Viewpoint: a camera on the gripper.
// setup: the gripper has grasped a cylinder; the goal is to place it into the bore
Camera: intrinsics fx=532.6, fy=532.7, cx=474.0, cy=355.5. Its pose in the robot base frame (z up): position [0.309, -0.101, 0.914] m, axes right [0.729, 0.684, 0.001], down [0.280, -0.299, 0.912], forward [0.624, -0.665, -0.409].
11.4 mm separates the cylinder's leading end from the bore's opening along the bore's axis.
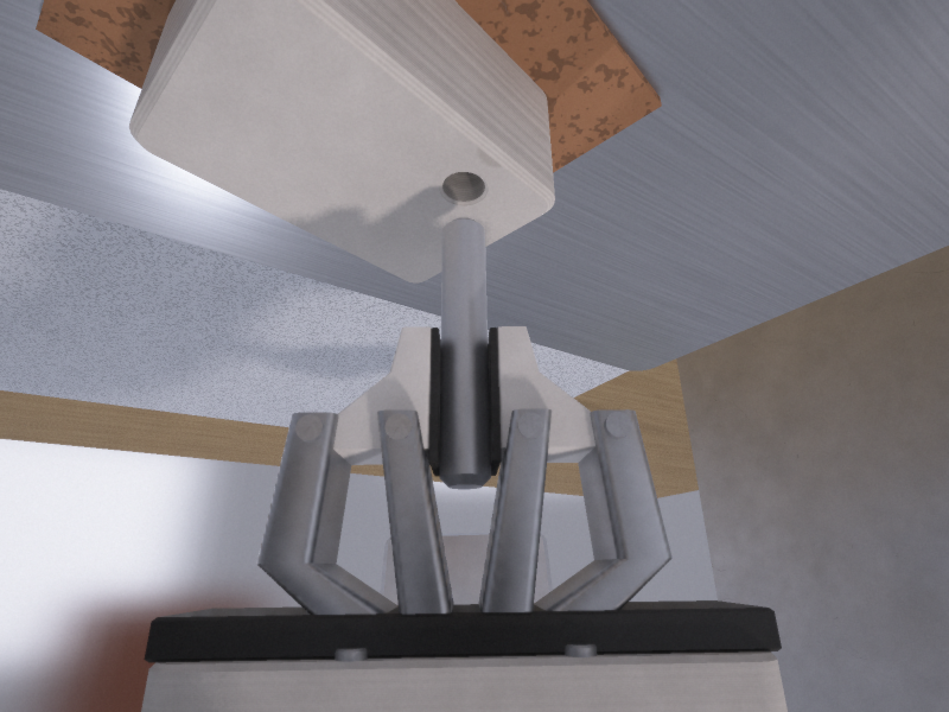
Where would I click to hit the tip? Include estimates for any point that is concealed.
(463, 225)
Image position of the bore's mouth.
(463, 189)
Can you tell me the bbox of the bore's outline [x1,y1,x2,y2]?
[442, 174, 484, 203]
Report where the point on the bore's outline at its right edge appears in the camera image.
(485, 189)
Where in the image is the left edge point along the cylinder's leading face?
(449, 225)
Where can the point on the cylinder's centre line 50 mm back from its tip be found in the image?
(465, 448)
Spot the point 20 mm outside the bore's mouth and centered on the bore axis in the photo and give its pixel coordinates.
(463, 261)
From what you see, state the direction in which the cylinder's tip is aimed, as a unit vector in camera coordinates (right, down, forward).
[-0.01, -0.93, 0.37]
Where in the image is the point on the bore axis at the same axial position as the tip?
(463, 229)
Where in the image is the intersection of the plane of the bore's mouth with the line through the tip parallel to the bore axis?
(463, 185)
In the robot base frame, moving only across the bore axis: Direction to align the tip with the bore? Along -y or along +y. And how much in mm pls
-y, 1 mm
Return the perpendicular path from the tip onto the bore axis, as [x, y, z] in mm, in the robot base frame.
[0.8, -0.9, 0.0]
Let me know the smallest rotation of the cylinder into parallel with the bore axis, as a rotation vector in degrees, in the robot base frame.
[-1, -2, 0]
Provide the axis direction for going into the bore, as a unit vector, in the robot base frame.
[0.00, 0.00, -1.00]
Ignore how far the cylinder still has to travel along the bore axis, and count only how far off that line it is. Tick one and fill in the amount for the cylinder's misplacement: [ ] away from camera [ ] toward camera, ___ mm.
Toward camera, 1 mm
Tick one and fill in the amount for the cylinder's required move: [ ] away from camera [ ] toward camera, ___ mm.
Away from camera, 1 mm
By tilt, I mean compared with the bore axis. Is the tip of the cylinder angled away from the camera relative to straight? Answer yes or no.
no
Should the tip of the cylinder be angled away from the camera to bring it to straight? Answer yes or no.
yes
